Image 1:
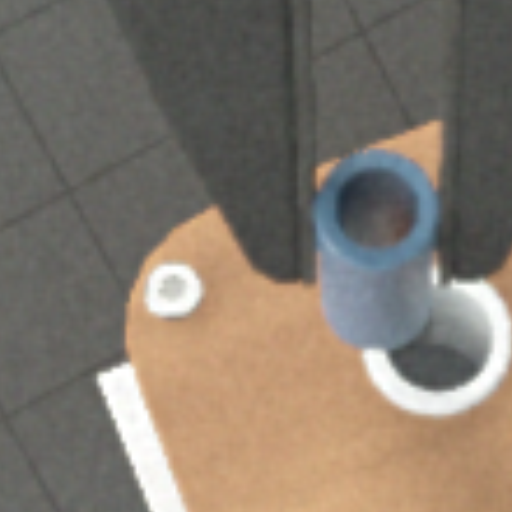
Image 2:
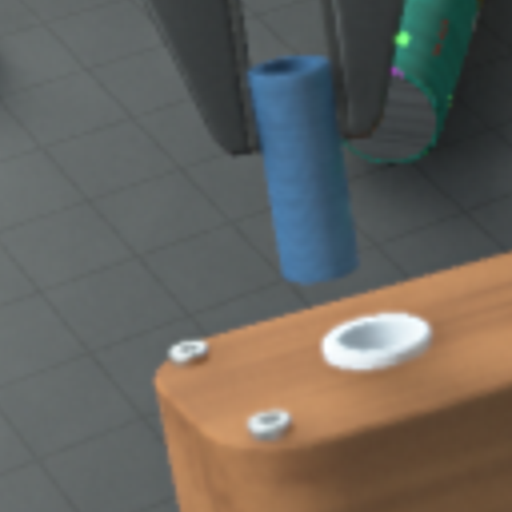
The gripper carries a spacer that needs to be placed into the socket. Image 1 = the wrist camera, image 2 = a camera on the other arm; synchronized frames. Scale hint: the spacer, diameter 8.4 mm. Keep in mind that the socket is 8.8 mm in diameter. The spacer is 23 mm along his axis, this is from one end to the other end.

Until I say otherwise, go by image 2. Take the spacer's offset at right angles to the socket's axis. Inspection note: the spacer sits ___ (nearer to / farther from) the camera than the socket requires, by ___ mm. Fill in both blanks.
Farther from, 1.2 mm
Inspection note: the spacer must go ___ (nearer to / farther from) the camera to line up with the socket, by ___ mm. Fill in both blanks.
Nearer to, 1.2 mm
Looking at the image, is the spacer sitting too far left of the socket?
Yes
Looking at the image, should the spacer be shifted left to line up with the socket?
No
